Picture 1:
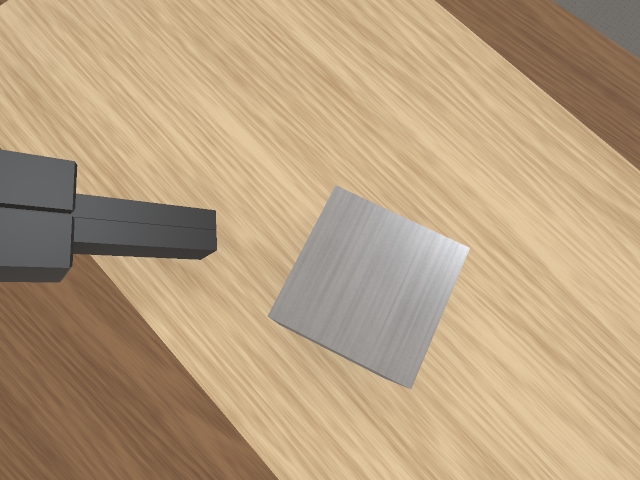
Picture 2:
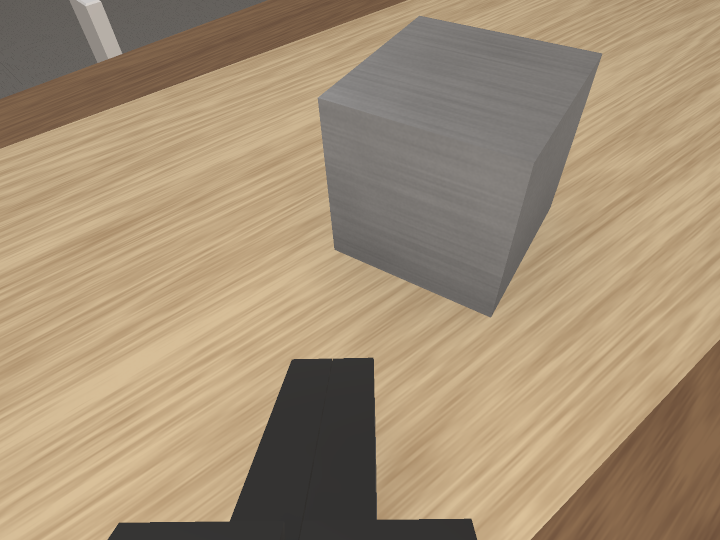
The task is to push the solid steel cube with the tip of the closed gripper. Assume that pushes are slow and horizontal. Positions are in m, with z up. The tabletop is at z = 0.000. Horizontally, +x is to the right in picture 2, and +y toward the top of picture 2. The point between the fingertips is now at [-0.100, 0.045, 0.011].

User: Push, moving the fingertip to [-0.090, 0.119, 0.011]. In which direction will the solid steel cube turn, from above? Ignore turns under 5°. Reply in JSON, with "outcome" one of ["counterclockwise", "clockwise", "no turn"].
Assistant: {"outcome": "clockwise"}
